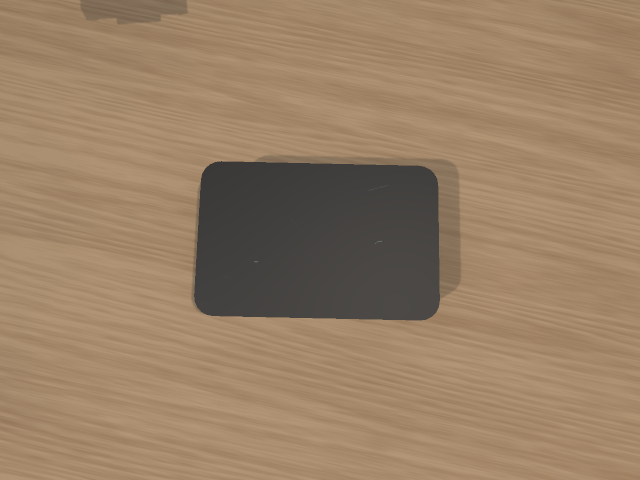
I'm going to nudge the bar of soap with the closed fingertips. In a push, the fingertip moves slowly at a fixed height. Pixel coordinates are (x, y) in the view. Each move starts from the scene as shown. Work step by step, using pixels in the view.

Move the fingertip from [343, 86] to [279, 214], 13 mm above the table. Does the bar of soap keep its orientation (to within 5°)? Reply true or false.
Center of mass: [318, 243]
Looking along the push, its line passes 20 mm right of the center of mass.
Pushing on the right turns it counterclockwise.
Answer: false

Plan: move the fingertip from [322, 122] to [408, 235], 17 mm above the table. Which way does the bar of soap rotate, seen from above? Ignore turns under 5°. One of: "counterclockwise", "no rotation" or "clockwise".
Center of mass: [318, 243]
Looking along the push, its line passes 31 mm left of the center of mass.
Pushing on the left turns it clockwise.
Answer: clockwise

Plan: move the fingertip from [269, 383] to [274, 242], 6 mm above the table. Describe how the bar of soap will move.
Center of mass: [318, 243]
Looking along the push, its line passes 19 mm left of the center of mass.
Pushing on the left turns it clockwise.
Answer: It slides, and turns clockwise by about 30° (seen from above).

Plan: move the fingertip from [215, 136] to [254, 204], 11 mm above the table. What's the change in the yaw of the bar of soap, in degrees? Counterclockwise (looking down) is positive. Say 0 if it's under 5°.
Center of mass: [318, 243]
Looking along the push, its line passes 15 mm right of the center of mass.
Pushing on the right turns it counterclockwise.
Answer: 14

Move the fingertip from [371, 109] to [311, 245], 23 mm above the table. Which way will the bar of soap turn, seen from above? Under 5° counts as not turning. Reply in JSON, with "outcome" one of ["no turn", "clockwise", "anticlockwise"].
Center of mass: [318, 243]
Looking along the push, its line passes 2 mm right of the center of mass.
That leaves almost no lever to turn it.
Answer: {"outcome": "no turn"}
